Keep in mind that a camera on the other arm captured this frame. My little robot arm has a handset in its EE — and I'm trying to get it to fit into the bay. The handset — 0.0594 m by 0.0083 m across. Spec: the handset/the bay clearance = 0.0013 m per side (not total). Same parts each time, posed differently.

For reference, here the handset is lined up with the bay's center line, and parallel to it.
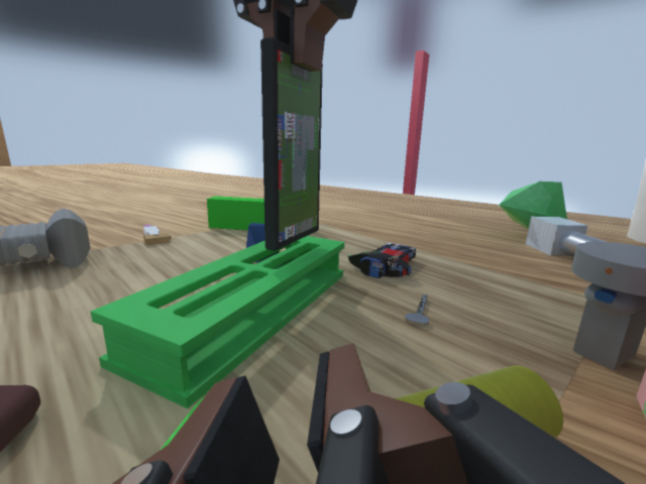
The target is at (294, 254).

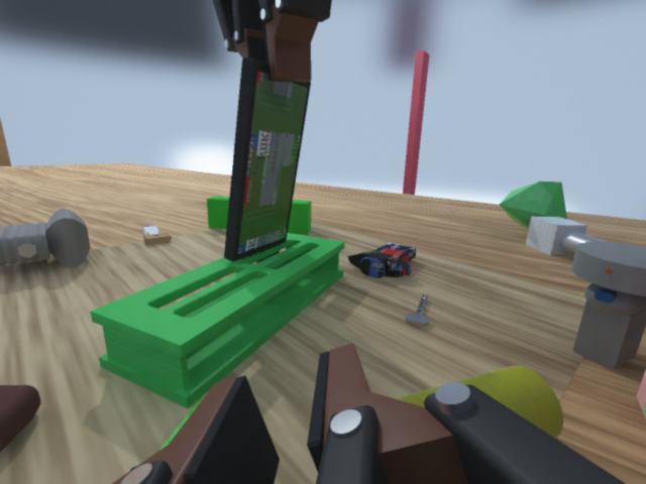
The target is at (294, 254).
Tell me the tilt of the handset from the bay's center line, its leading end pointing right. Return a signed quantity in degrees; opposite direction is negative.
-8
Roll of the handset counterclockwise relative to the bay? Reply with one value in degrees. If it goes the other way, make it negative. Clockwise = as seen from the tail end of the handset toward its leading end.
-2
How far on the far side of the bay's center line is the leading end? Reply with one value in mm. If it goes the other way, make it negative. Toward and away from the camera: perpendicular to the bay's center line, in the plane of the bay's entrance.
6.5
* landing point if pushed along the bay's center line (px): (257, 251)
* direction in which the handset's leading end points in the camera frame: [-0.18, 0.93, 0.33]

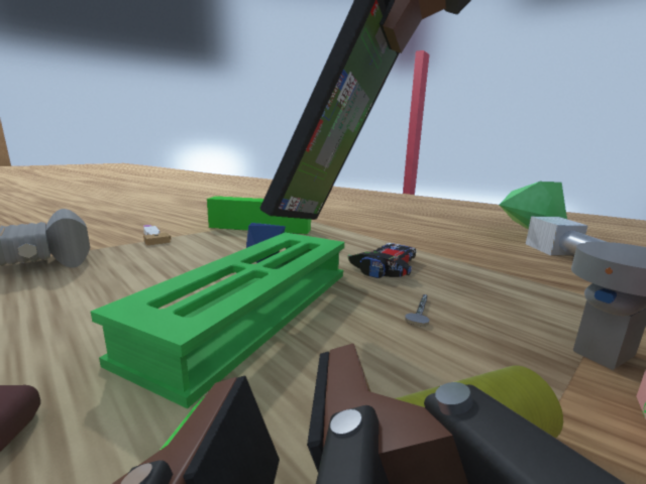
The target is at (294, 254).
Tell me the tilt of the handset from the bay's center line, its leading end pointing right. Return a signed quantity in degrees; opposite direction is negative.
-25
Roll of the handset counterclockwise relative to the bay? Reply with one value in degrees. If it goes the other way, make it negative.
0
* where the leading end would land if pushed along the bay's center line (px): (291, 267)
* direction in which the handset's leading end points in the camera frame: [-0.44, 0.87, 0.21]

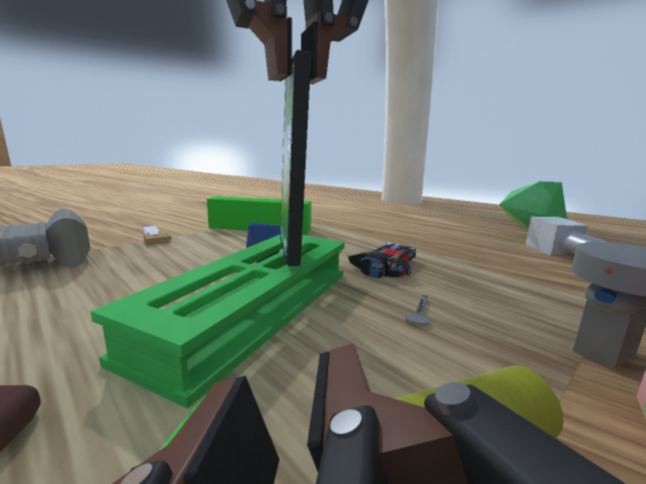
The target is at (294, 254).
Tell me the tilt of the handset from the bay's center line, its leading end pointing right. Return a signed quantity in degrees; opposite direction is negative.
-2
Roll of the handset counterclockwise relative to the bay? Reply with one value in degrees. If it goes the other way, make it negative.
37
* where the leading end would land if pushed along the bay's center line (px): (289, 256)
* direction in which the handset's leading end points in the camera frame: [-0.07, 0.96, 0.27]

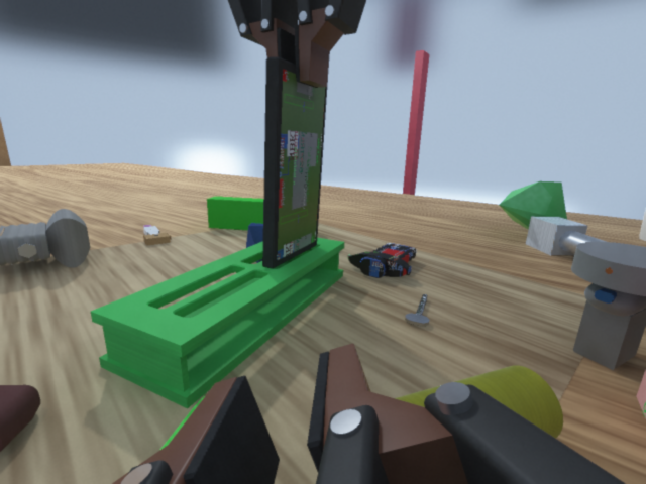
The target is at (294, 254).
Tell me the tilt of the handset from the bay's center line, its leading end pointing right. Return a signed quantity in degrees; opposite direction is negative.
-2
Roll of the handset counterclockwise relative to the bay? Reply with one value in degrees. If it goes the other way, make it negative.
0
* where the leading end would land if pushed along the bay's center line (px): (292, 256)
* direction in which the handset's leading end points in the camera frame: [-0.07, 0.95, 0.29]

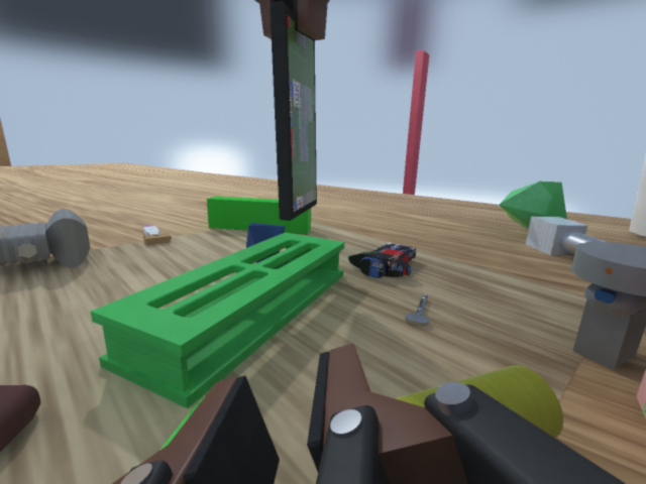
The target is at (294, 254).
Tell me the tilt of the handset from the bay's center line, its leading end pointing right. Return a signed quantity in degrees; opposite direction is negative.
2
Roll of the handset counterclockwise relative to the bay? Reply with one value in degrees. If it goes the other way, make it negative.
12
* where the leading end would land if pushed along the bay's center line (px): (299, 251)
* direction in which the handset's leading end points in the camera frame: [0.01, 0.96, 0.28]

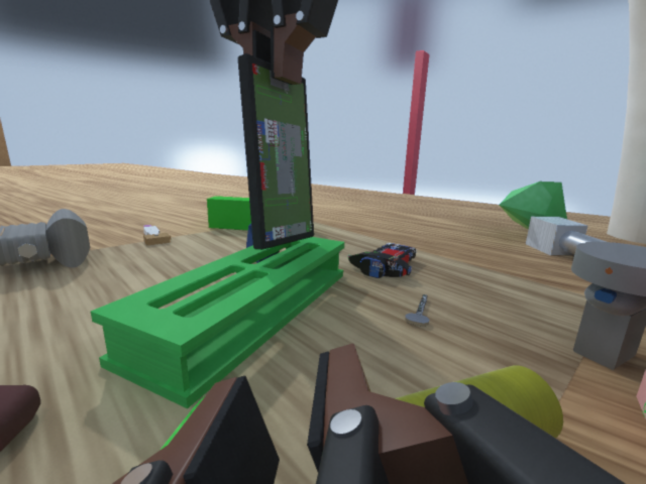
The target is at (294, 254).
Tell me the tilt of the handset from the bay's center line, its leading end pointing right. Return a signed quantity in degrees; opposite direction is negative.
4
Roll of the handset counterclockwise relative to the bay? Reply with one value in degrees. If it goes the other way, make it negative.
-6
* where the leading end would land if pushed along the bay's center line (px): (286, 251)
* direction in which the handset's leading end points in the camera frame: [0.05, 0.99, 0.15]

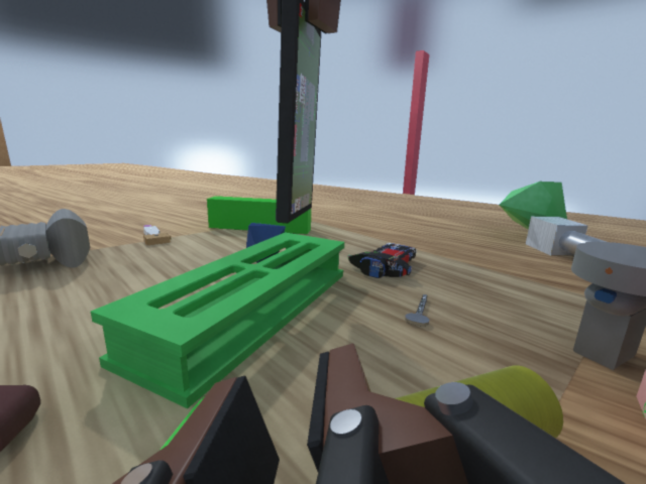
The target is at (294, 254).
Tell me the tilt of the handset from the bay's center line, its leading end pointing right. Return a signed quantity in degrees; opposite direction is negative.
-2
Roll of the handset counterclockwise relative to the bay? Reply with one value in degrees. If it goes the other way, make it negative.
15
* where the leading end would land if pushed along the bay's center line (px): (295, 257)
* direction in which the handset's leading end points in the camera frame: [-0.06, 0.96, 0.25]
